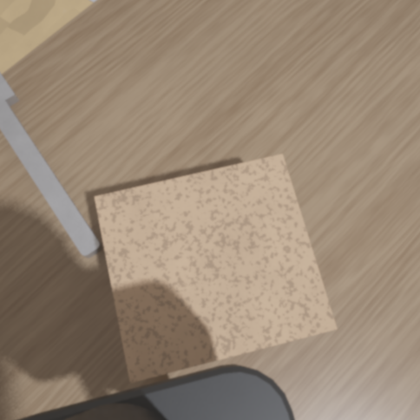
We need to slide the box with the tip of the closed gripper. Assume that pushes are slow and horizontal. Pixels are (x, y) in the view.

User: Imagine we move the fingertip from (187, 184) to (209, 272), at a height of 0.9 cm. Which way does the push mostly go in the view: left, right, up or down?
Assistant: down

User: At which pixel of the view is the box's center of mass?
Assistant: (211, 271)

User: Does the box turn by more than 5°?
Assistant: No.
